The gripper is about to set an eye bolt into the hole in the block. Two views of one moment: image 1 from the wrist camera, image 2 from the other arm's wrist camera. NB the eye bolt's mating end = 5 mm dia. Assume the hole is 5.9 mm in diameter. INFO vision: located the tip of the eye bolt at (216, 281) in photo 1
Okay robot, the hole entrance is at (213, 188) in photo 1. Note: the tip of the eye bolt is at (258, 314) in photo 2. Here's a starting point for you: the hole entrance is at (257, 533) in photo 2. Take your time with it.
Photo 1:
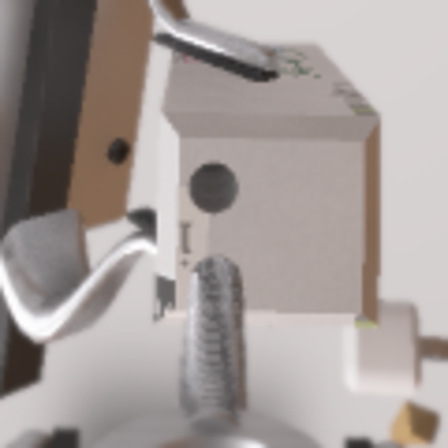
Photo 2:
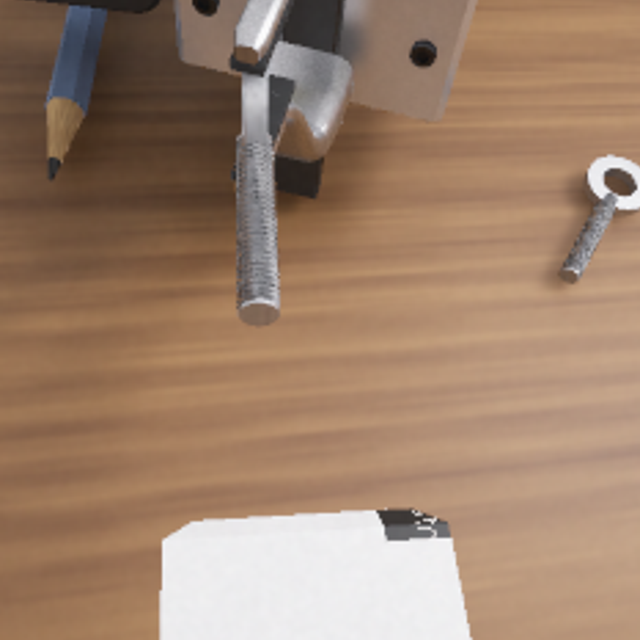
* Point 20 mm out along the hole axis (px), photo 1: (216, 245)
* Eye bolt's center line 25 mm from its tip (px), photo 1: (211, 434)
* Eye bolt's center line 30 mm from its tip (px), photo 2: (254, 126)
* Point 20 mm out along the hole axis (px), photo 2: (248, 355)
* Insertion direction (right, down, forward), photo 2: [0.11, 0.86, -0.50]
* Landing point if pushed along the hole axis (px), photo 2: (273, 532)
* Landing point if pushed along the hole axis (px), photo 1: (212, 200)
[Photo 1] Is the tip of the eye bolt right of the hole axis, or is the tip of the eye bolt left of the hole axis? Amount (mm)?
0 mm
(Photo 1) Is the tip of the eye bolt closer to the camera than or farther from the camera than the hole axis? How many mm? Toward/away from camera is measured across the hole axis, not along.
Farther, 1 mm
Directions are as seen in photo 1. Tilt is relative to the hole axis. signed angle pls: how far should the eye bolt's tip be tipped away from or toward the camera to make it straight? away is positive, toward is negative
+2°
